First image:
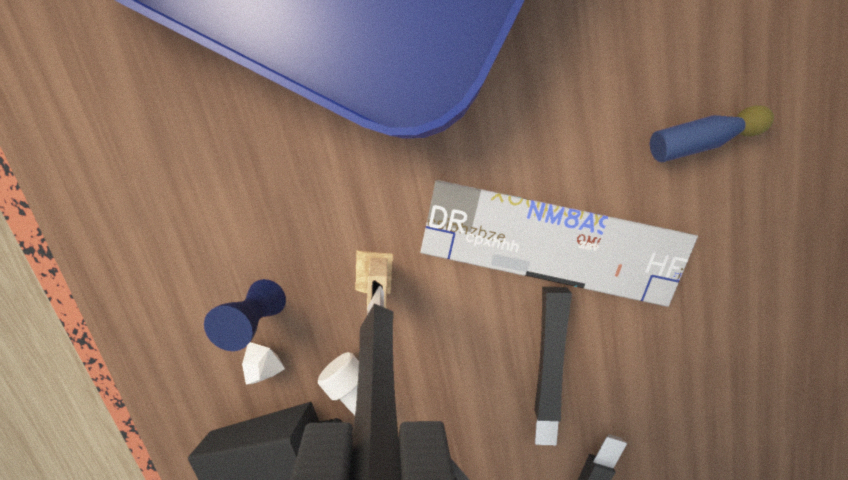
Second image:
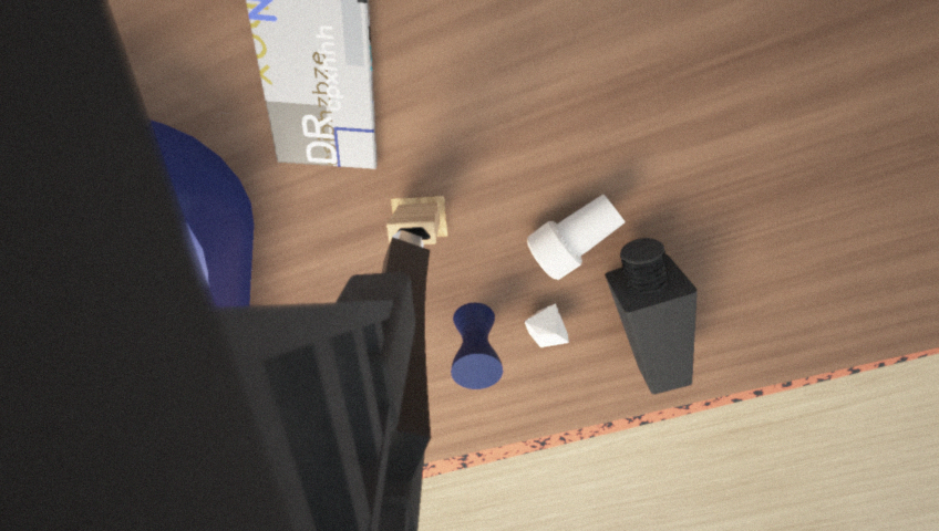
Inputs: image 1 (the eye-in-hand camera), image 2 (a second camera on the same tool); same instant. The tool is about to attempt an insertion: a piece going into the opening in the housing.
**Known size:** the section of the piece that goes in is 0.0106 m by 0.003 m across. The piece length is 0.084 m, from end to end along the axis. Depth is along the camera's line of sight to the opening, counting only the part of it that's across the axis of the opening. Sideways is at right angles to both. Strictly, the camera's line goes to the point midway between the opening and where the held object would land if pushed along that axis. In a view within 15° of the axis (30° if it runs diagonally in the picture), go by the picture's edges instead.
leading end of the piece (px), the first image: [376, 297]
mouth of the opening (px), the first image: [377, 294]
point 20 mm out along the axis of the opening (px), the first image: [375, 317]
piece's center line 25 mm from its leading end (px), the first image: [376, 333]
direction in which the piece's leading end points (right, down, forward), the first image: [-0.12, -0.33, 0.94]
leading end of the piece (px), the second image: [409, 237]
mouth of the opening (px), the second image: [411, 233]
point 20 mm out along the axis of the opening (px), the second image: [403, 256]
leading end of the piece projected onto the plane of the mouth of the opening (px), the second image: [410, 233]
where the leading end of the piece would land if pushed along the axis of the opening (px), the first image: [377, 293]
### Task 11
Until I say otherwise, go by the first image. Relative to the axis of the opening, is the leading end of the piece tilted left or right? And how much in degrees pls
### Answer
1° left
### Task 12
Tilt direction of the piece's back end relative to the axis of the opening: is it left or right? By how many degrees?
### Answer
1° right
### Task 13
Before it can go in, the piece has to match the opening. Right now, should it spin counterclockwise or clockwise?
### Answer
counterclockwise
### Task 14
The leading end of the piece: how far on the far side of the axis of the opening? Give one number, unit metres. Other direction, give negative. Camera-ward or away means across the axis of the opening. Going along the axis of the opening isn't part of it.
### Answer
-0.0003
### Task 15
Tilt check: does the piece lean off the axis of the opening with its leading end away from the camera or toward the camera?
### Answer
toward
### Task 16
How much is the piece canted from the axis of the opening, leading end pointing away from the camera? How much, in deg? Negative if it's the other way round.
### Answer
-4
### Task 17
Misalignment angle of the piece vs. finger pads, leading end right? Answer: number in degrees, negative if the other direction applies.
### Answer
-1
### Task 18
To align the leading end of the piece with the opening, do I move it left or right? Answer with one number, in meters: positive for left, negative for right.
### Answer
0.0000
